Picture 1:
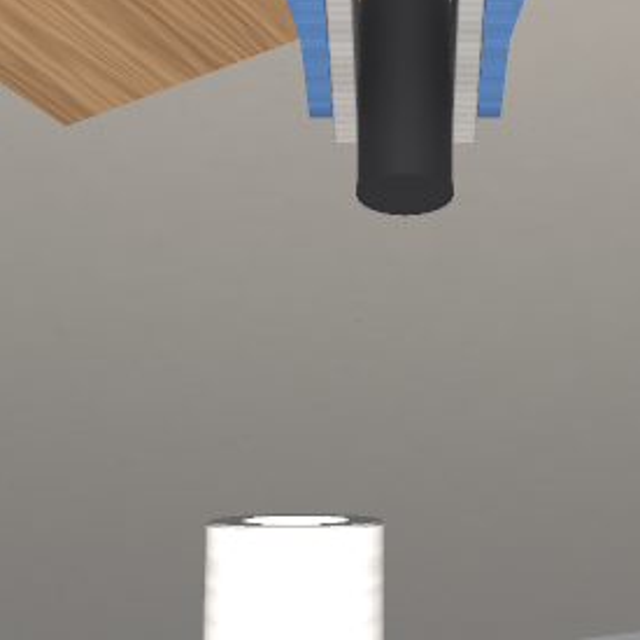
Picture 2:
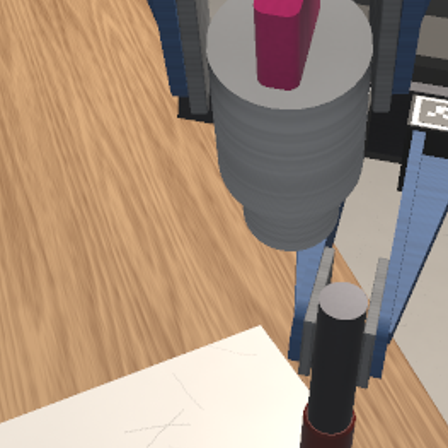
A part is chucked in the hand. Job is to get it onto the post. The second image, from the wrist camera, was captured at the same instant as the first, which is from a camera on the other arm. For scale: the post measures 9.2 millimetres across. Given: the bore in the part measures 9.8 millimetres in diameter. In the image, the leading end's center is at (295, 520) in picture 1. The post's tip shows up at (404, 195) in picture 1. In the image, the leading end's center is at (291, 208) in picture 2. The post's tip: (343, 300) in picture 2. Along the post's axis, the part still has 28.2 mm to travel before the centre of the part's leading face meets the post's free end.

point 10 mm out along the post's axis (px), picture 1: (404, 294)
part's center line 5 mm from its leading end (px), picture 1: (294, 579)
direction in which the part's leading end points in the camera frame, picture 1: [0.00, -0.97, 0.24]
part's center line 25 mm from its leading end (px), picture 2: (290, 122)
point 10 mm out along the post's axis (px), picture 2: (348, 262)
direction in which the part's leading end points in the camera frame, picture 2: [0.01, 0.63, 0.78]
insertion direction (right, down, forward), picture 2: [-0.05, 0.82, 0.57]
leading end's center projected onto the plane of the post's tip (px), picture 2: (282, 323)
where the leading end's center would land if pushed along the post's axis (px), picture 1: (306, 230)
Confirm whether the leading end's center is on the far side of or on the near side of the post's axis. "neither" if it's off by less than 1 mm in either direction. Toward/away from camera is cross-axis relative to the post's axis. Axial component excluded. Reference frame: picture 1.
far side
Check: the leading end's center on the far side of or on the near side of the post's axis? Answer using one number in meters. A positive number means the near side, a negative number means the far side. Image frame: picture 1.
-0.0086
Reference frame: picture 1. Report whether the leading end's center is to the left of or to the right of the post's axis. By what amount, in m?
0.0095 m left
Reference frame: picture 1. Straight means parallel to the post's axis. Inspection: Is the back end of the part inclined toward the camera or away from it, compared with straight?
The back end is inclined 17° away from the camera.
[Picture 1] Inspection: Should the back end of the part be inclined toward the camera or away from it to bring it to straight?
The back end should be inclined 17° toward the camera.
